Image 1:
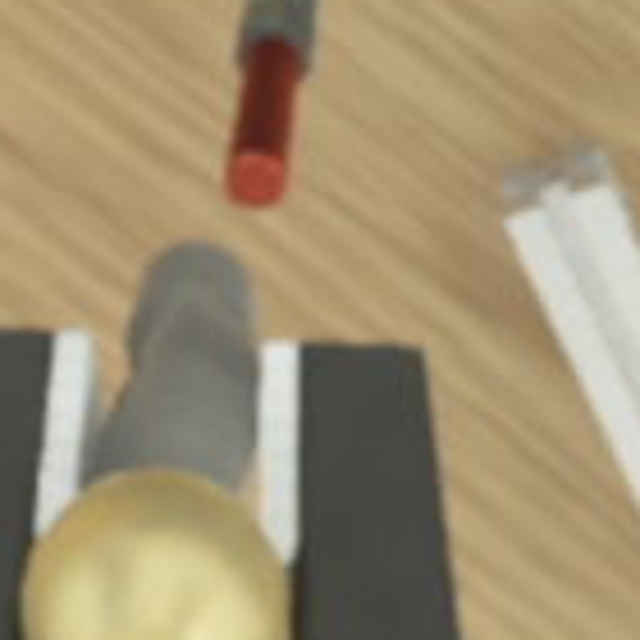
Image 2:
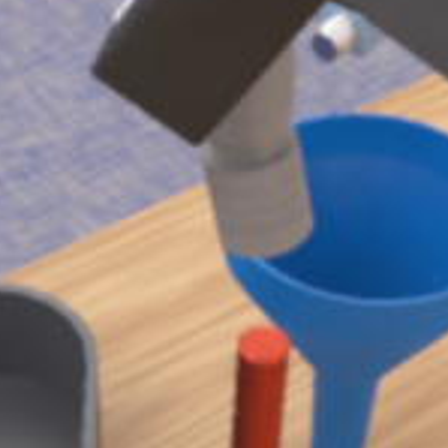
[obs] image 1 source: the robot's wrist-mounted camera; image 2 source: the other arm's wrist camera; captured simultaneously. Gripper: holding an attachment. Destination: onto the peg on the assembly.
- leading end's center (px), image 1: (195, 296)
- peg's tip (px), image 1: (254, 184)
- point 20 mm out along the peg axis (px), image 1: (237, 295)
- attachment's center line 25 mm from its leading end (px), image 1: (179, 415)
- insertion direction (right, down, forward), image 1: [0.14, -0.42, 0.89]
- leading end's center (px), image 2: (265, 230)
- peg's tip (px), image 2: (264, 341)
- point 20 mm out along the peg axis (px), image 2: (274, 217)
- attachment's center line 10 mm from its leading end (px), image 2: (250, 156)
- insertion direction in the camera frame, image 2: [-0.03, 0.64, 0.77]
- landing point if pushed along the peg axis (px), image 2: (255, 362)
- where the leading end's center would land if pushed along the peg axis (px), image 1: (218, 179)

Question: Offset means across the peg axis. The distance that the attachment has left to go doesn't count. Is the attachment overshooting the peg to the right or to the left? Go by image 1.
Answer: left

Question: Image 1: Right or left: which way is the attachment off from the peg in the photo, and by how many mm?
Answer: Left, 3.8 mm

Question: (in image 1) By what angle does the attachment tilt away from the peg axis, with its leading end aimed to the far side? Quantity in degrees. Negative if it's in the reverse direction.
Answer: 14

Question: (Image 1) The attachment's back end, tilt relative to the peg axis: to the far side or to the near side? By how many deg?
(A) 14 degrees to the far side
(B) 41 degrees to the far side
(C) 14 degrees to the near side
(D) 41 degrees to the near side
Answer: C

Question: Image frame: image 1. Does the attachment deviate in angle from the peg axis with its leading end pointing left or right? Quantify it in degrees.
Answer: 2 degrees left
